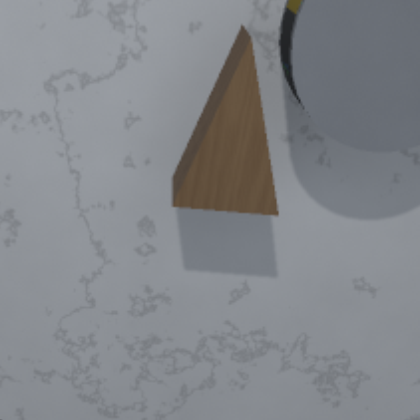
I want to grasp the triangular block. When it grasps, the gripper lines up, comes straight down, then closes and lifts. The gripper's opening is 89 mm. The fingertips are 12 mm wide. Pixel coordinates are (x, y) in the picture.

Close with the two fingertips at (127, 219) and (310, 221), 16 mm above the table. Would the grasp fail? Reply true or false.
true
